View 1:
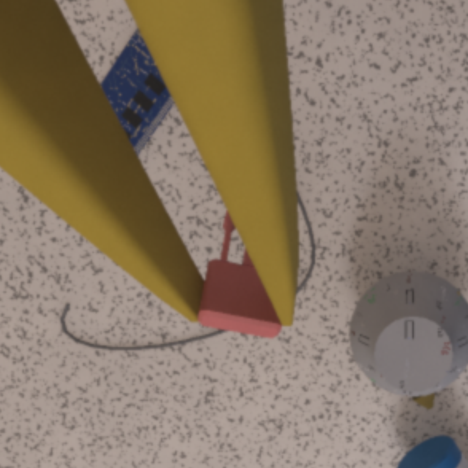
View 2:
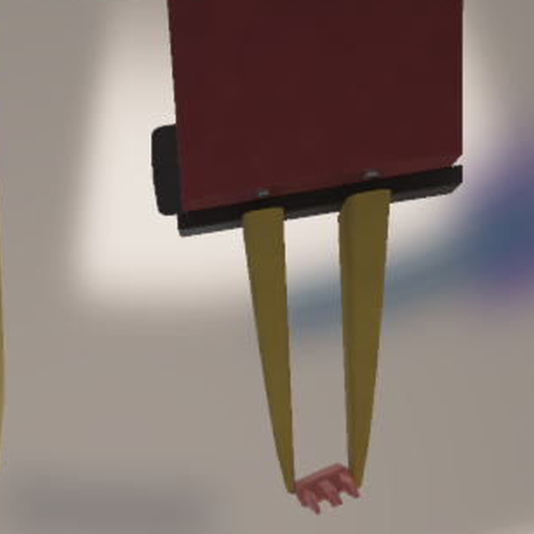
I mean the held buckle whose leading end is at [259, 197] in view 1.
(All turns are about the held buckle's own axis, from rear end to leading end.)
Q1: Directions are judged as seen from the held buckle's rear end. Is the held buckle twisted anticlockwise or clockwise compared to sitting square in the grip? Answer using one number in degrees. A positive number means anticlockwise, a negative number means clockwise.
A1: -21
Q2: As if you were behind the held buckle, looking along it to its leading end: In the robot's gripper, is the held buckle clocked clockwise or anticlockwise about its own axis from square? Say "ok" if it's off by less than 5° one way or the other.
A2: clockwise
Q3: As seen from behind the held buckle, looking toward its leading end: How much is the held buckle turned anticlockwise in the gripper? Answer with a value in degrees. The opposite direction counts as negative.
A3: -21
